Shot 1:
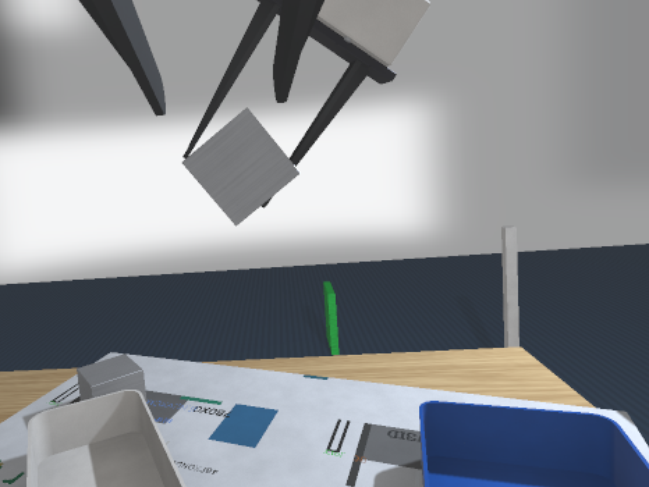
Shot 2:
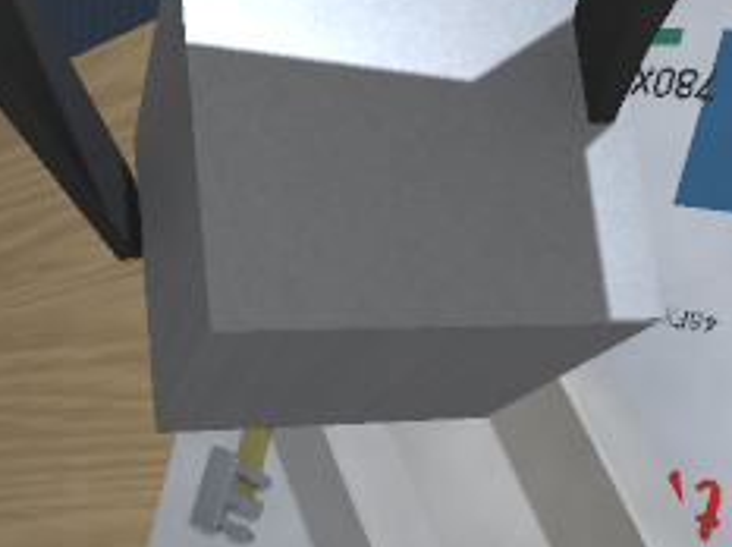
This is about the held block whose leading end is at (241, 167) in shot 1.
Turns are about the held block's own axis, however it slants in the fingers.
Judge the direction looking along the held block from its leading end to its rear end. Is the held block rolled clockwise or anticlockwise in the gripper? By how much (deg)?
clockwise, 17.8°
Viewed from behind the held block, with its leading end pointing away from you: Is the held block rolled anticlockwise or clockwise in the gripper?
anticlockwise
